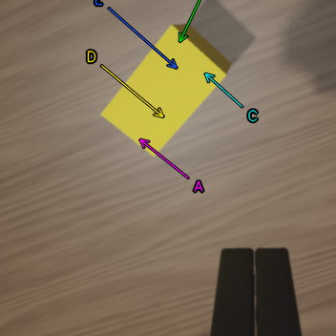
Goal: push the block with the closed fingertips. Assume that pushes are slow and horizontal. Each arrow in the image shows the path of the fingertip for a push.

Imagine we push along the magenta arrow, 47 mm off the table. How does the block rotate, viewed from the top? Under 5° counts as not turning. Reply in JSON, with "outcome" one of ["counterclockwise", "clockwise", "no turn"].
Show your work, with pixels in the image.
The push goes from [188, 177] to [140, 139].
In the image, it goes mostly left.
The center of mass is at [172, 86]. Projected to the push's height, it's at [164, 93].
The push's line passes below the center of mass.
Pushing left, below the center of mass, turns it clockwise.
Answer: {"outcome": "clockwise"}
